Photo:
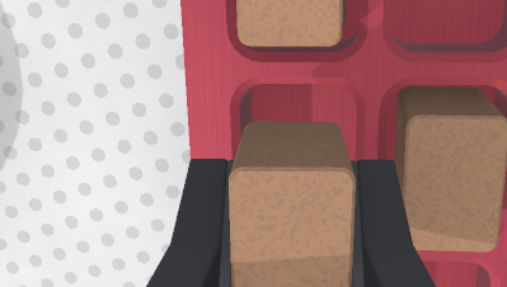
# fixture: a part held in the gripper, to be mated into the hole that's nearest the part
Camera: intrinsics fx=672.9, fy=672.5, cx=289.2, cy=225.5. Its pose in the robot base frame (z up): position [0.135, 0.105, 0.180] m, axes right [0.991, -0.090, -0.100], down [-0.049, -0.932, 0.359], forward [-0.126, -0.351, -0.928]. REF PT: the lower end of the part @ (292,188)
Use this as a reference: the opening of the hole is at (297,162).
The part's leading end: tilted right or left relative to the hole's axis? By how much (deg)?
left, 5°

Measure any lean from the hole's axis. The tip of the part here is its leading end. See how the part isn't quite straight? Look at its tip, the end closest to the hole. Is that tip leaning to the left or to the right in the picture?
Left

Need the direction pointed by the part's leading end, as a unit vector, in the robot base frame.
[-0.10, 0.00, -1.00]

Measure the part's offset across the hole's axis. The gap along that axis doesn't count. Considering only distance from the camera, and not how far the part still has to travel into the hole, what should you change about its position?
Move it closer to the camera

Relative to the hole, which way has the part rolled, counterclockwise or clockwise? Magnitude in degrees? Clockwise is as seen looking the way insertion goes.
clockwise, 1°

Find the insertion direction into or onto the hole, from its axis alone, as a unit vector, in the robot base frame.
[0.00, 0.00, -1.00]

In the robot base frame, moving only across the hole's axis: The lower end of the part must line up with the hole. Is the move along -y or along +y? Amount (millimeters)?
+y, 2 mm

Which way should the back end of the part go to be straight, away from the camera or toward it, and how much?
Away from the camera, 2 degrees.

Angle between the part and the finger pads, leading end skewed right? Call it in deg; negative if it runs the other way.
0

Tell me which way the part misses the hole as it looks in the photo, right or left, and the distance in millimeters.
Right, 1 millimeter

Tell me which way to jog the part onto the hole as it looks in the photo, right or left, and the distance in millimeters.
Left, 1 millimeter

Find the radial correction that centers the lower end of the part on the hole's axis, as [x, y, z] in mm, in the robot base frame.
[0.1, 2.2, 0.0]
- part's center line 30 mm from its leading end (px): (291,237)
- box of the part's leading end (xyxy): [246, 123, 339, 248]
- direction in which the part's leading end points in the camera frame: [0.01, -0.36, 0.93]
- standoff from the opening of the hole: 14 mm
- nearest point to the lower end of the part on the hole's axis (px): (291,178)
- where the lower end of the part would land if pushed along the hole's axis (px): (297,170)
